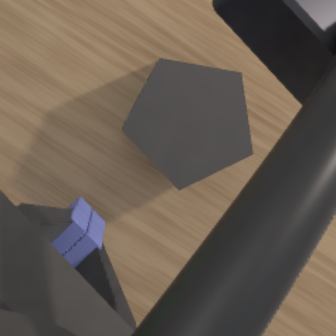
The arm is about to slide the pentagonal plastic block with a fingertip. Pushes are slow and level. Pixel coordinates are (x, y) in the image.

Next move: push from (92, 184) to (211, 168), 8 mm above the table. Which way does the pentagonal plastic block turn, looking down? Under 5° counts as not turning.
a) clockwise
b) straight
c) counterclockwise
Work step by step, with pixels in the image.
In the image, it goes mostly right.
The center of mass is at (187, 119).
The push's line passes below the center of mass.
Pushing right, below the center of mass, turns it counterclockwise.
Answer: c
